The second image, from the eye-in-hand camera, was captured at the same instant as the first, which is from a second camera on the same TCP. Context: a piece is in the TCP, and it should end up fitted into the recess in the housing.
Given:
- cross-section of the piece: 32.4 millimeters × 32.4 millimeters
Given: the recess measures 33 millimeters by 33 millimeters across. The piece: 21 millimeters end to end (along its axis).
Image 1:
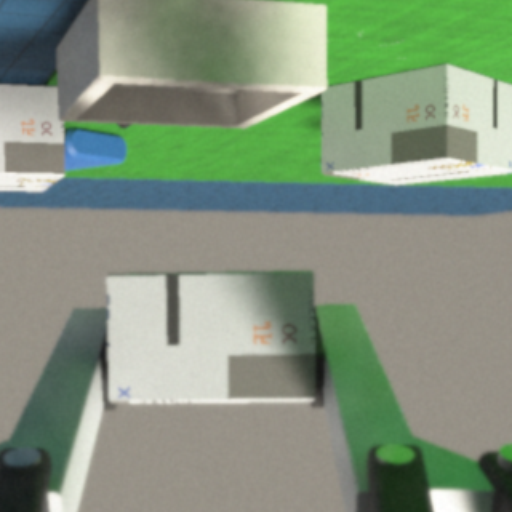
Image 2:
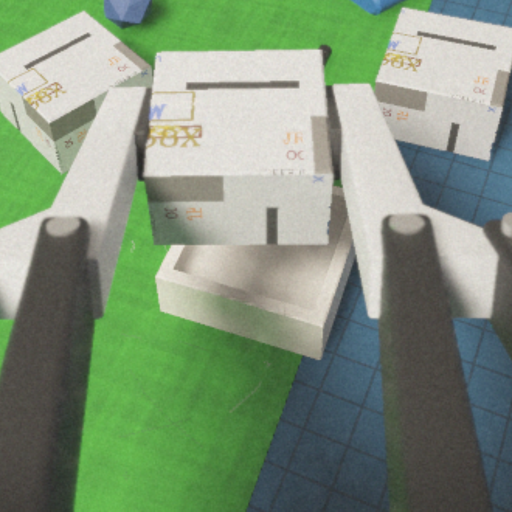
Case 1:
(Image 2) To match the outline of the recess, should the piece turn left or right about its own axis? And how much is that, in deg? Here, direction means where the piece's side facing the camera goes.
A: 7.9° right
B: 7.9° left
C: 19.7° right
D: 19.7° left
D
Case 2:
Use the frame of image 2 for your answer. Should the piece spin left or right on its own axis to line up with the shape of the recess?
left
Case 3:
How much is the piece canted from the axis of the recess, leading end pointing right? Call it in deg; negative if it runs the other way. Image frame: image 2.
0.0
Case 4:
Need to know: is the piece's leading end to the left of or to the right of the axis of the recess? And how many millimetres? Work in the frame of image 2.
5 mm left
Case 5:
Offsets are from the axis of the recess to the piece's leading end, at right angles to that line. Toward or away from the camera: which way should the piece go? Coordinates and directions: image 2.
Away from the camera
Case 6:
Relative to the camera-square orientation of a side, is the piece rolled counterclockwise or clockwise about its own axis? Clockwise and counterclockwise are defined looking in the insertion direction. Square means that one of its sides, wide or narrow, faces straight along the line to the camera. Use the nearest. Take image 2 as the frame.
clockwise
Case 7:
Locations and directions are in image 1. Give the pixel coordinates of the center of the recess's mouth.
(182, 107)
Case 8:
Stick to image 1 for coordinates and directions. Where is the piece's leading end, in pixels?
(212, 273)
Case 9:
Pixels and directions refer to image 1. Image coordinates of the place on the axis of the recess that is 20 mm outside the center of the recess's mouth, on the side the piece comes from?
(184, 217)
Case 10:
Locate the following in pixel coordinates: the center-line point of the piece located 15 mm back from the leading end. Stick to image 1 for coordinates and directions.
(213, 360)
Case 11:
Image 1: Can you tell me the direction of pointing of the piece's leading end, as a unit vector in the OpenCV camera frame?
[-0.02, -1.00, -0.06]
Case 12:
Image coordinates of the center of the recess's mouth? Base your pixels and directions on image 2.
(265, 233)
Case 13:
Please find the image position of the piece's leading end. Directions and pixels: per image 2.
(240, 180)
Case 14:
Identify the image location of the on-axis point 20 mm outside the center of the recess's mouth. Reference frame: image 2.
(265, 176)
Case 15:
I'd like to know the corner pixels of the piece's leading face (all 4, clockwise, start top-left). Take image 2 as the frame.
(166, 125), (315, 123), (324, 243), (156, 244)
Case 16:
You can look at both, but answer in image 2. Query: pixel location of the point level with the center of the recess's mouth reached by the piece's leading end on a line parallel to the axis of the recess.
(243, 271)
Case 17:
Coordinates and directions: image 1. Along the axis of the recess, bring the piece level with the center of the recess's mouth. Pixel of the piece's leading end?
(209, 94)
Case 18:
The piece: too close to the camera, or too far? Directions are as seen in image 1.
Too close
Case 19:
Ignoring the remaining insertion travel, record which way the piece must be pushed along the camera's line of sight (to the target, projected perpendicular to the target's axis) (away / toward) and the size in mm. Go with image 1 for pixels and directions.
Away, 11 mm
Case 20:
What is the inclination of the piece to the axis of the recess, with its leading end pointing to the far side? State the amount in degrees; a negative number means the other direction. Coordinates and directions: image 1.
0.0
